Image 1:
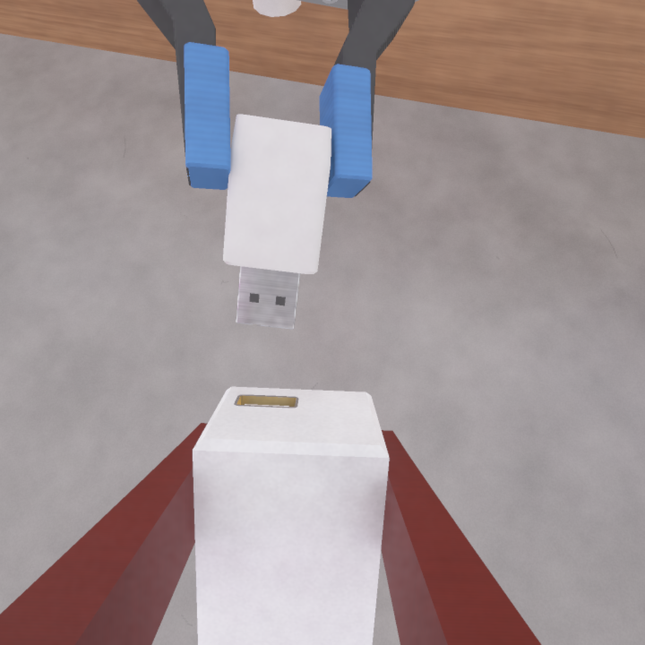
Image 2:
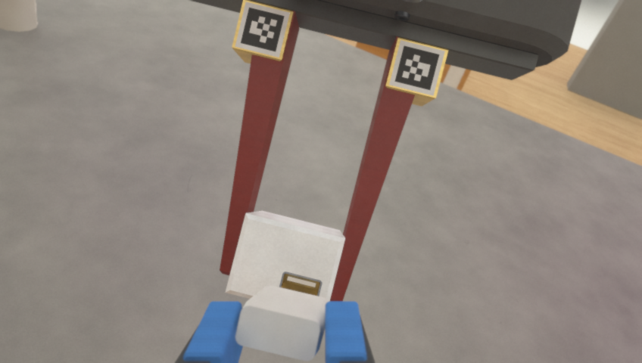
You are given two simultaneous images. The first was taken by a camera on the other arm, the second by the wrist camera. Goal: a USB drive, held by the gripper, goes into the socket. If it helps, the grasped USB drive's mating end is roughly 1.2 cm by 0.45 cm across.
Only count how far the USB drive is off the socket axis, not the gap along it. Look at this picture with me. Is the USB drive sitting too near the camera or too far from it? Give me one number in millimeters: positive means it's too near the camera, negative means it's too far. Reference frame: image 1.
-1.4 mm
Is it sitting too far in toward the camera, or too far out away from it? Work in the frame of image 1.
Too far out away from it
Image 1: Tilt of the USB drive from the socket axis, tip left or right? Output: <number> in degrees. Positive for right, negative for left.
-4
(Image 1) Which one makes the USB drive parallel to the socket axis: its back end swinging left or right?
Left
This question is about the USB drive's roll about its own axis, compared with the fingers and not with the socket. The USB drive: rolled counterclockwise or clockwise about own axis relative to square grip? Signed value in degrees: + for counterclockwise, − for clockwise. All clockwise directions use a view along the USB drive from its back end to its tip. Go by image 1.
-12
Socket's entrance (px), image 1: (267, 401)
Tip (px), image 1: (265, 323)
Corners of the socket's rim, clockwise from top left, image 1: (240, 395), (296, 397), (294, 407), (236, 404)
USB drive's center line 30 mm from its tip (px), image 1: (280, 174)
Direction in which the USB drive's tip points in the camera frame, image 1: [-0.12, 0.96, 0.23]
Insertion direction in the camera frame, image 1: [-0.05, 0.97, 0.23]
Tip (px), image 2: (299, 299)
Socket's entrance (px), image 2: (300, 284)
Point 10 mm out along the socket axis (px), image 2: (299, 290)
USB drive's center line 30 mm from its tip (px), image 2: (283, 323)
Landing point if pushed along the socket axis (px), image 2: (301, 289)
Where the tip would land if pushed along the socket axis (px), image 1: (264, 398)
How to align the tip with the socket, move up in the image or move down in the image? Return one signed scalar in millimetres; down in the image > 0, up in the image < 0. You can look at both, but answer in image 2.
-1.5
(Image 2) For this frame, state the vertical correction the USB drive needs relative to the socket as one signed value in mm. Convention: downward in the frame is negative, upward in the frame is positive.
+1.5 mm
